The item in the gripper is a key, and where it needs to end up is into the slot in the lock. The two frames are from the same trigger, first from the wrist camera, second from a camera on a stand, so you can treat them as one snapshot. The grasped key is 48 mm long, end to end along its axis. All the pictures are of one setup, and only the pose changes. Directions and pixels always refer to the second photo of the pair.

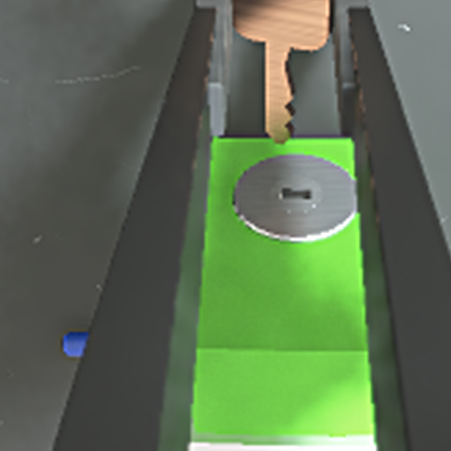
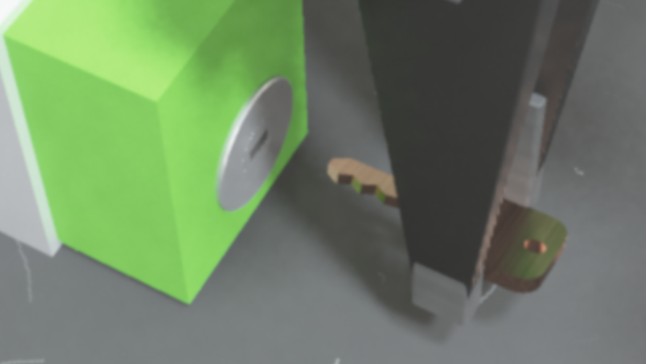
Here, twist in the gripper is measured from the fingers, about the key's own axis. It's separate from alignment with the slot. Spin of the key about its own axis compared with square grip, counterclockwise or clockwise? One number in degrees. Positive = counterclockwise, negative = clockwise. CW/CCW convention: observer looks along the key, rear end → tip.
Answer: -20
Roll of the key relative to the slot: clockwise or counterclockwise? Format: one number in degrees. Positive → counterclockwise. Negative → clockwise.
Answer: -18
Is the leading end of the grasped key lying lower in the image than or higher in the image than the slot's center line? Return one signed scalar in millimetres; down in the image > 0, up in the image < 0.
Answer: -2
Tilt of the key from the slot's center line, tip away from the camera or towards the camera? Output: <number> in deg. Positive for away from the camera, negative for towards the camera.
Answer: 0
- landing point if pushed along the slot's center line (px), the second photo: [267, 138]

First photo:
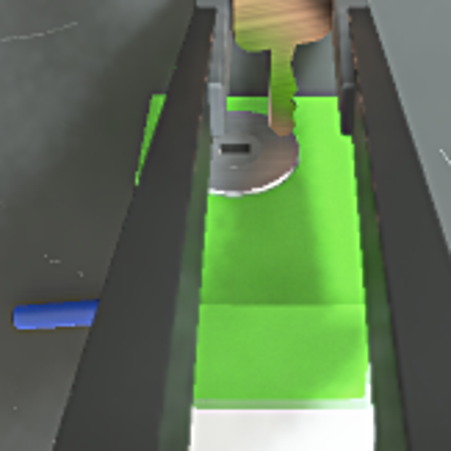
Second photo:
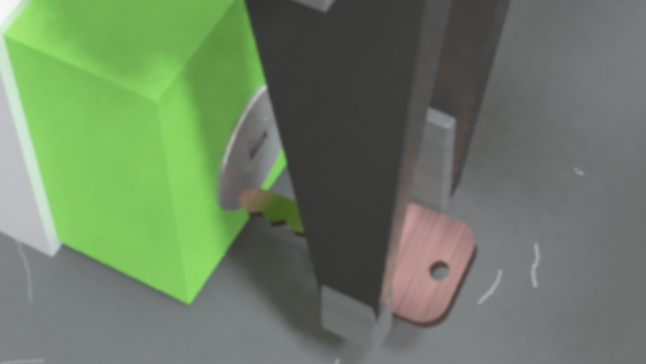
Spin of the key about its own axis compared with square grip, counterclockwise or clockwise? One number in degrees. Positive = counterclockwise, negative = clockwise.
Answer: +15
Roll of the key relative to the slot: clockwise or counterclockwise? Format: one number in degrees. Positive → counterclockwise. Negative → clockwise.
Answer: +15
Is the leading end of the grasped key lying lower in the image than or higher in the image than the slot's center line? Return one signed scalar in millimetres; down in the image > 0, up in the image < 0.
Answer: +11
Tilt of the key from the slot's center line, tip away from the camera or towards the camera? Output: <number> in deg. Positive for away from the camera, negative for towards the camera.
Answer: +5
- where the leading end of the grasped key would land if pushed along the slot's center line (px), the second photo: [232, 193]

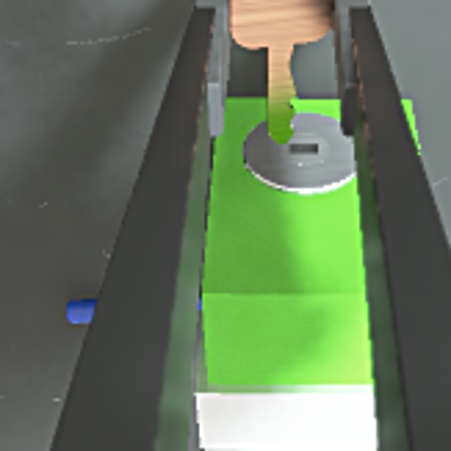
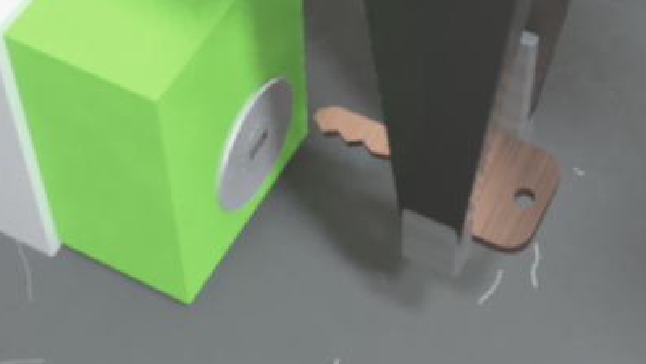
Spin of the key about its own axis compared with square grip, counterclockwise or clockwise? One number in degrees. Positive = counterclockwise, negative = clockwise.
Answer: +12
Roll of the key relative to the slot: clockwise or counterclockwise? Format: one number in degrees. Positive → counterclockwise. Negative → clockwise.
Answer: +12
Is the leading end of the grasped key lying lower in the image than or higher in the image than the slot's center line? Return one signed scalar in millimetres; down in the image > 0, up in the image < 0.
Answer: -10
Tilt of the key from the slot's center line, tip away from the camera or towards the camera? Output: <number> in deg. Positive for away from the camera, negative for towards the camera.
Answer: 0
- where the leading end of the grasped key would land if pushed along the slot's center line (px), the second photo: [269, 96]

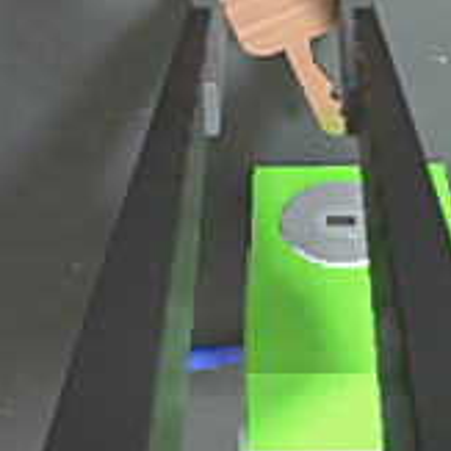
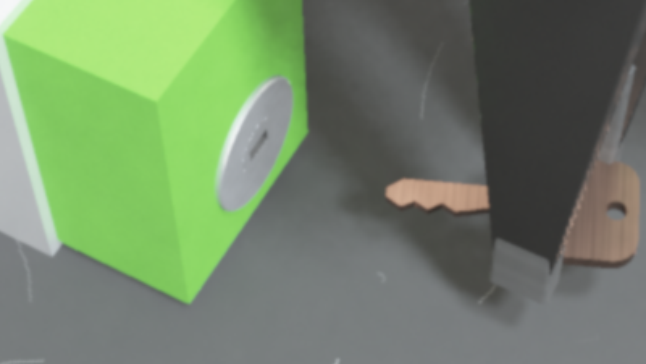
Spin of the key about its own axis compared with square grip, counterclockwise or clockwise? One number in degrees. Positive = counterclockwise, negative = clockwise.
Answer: +9
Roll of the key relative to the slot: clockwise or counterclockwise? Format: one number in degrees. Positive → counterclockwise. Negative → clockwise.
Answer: +9
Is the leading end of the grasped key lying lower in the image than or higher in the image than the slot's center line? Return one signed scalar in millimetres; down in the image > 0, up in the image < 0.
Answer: -1
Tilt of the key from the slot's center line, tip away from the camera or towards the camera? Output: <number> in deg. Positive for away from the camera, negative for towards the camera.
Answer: -11
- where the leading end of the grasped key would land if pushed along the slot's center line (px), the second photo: [261, 140]

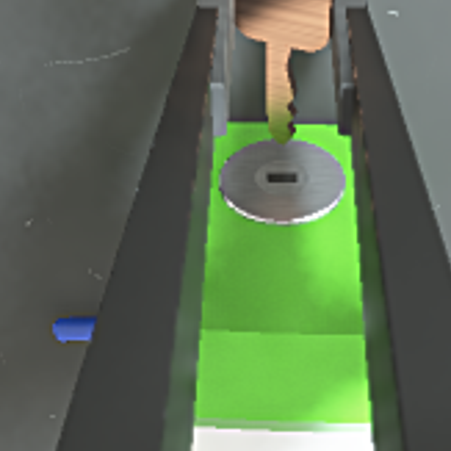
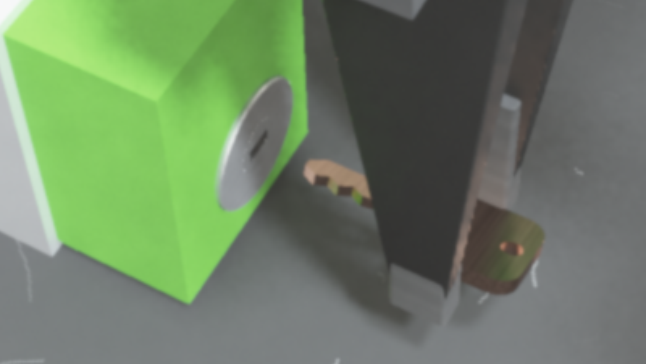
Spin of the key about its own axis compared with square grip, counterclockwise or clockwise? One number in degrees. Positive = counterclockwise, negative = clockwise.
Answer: -22
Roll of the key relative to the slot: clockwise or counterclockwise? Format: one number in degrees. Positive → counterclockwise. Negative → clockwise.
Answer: -19
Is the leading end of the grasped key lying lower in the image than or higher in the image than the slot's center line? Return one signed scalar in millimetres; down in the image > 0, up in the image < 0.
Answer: 0
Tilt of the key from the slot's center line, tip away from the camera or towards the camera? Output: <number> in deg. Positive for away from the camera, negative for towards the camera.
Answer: 0
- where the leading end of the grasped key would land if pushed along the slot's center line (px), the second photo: [257, 145]

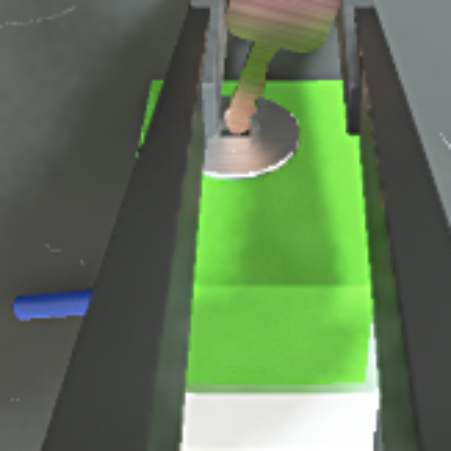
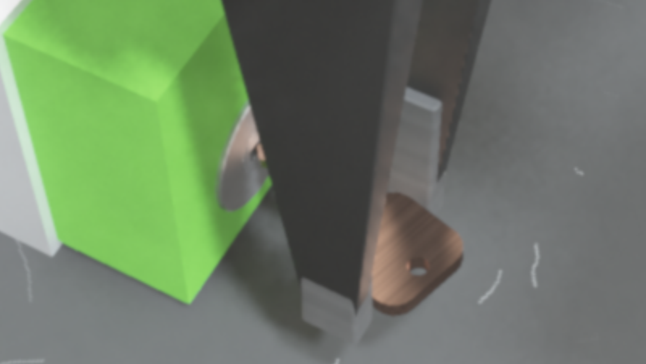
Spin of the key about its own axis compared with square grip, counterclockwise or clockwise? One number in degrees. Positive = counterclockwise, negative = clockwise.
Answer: -1
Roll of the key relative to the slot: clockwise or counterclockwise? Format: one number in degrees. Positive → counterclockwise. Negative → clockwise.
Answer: 0
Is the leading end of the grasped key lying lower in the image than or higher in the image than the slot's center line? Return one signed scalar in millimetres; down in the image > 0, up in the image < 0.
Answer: 0
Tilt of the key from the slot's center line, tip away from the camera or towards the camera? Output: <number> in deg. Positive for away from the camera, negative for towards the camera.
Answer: +13
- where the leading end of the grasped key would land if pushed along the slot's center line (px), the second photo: [258, 146]
